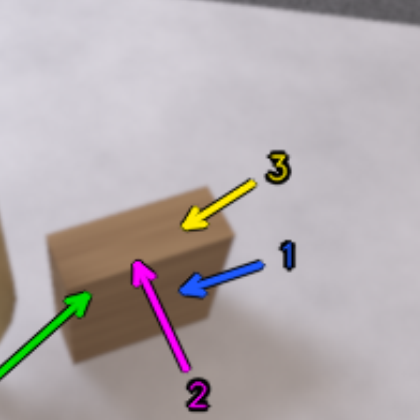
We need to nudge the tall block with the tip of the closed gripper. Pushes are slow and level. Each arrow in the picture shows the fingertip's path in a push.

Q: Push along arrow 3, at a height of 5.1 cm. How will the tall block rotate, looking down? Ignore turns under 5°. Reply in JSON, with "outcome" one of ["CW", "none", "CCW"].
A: {"outcome": "none"}
